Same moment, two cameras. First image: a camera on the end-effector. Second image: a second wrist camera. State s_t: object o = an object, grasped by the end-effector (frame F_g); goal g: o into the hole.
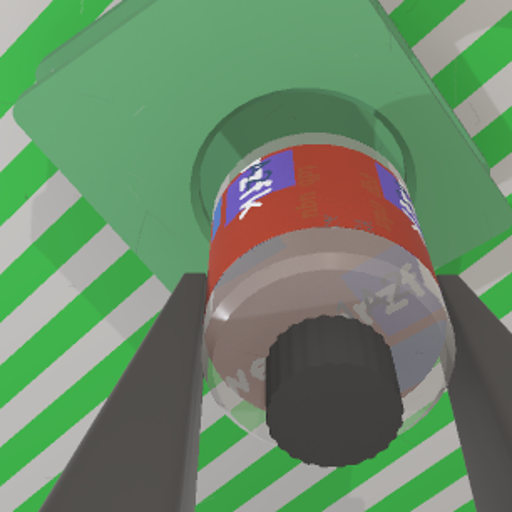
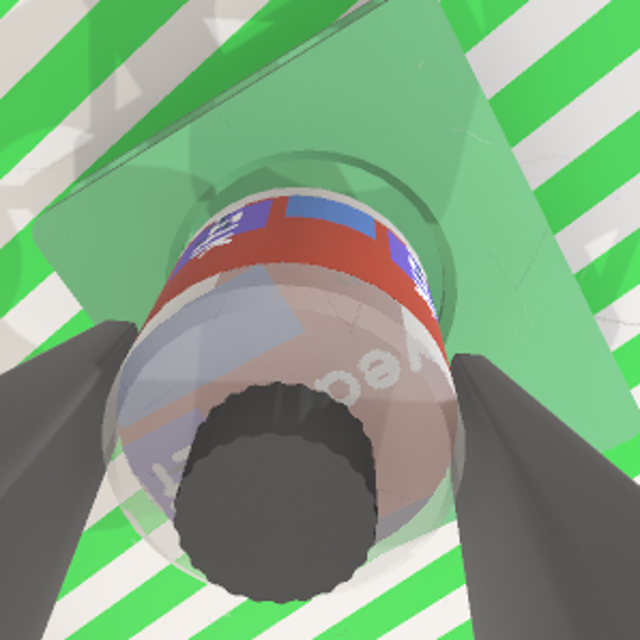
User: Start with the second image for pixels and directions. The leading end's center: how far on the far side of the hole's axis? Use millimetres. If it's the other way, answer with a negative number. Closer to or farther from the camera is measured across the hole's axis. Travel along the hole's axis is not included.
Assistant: -1
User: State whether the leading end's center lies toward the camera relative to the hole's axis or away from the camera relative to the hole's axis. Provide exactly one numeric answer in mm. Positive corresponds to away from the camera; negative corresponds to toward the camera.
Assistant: -1
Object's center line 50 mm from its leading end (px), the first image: (329, 367)
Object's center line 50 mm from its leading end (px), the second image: (282, 465)
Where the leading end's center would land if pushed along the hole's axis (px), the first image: (309, 195)
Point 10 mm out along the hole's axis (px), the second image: (309, 317)
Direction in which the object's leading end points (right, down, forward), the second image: [0.01, -0.42, 0.91]
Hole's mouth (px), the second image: (310, 297)
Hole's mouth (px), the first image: (302, 192)
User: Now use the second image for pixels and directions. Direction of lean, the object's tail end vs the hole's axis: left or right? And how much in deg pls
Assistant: 0°
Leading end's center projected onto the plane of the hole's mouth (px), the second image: (303, 292)
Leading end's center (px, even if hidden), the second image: (300, 312)
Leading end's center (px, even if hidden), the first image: (311, 217)
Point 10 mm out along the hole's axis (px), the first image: (305, 214)
